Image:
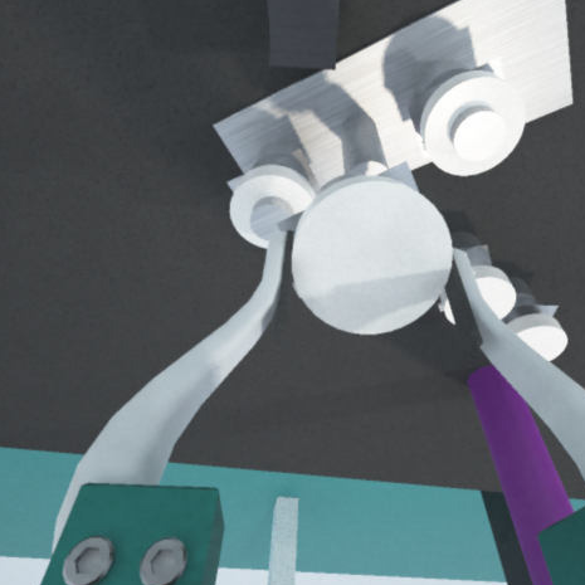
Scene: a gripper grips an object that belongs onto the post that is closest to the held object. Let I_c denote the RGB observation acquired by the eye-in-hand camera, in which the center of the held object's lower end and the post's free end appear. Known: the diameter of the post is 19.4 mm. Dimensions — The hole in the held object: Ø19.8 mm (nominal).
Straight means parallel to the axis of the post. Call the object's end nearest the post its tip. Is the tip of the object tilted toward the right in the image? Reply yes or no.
no
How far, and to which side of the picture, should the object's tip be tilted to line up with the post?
5° to the right
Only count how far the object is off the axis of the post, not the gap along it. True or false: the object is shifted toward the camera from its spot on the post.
True
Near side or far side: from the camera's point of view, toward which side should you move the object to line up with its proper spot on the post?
Far side
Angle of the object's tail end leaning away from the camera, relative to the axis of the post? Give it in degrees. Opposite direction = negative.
-18
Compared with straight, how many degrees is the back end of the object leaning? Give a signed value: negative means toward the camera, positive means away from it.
-18°
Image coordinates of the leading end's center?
(351, 216)
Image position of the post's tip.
(368, 183)
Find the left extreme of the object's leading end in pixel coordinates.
(310, 223)
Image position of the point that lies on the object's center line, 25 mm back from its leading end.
(359, 234)
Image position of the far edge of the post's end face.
(371, 203)
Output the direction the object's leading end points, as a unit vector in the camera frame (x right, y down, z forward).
[-0.05, -0.35, 0.94]
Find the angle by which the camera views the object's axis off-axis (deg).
14
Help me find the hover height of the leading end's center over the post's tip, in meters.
0.0267
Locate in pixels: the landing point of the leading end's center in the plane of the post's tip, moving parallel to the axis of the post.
(347, 182)
